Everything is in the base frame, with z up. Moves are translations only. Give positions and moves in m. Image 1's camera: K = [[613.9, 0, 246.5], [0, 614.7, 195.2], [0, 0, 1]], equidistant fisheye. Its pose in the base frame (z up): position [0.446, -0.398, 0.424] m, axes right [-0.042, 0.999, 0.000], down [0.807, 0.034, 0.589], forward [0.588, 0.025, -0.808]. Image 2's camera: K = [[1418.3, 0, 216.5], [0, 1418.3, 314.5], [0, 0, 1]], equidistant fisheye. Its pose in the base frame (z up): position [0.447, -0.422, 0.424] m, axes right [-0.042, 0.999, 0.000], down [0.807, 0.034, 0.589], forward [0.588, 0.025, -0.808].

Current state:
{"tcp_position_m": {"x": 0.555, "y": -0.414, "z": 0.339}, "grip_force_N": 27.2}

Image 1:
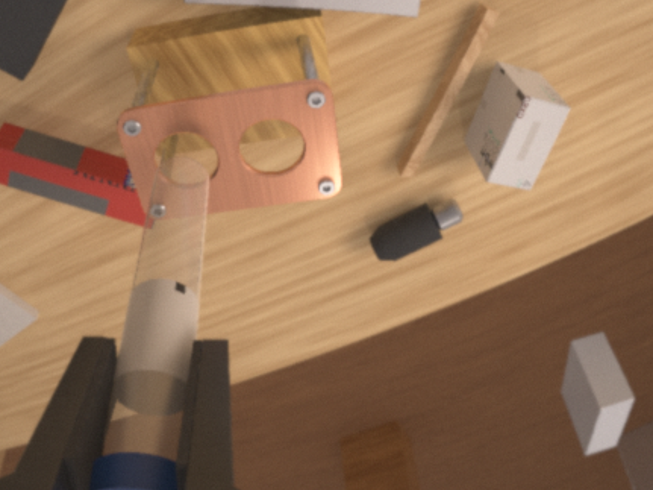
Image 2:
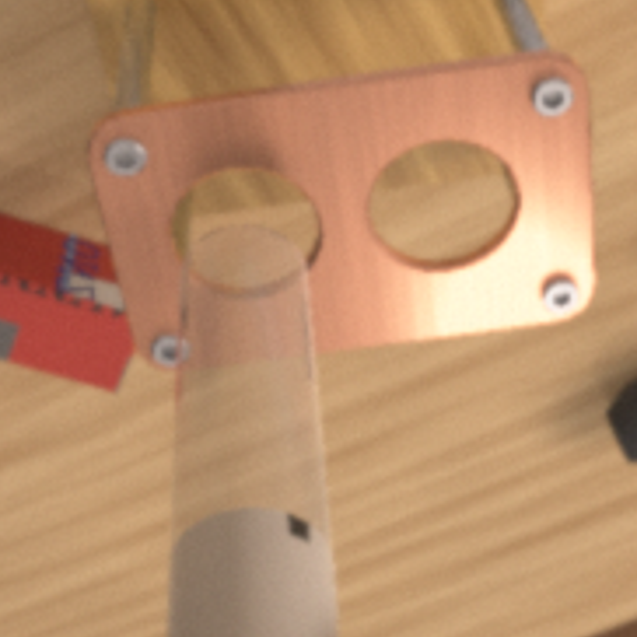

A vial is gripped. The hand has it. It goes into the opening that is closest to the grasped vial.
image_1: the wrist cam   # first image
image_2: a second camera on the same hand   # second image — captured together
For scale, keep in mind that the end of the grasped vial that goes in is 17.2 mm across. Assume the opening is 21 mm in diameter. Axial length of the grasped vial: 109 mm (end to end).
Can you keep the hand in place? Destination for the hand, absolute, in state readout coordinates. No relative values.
{"x": 0.555, "y": -0.414, "z": 0.339}
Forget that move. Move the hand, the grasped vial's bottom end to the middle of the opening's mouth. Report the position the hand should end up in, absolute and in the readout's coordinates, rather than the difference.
{"x": 0.555, "y": -0.414, "z": 0.329}
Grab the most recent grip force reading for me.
27.2 N
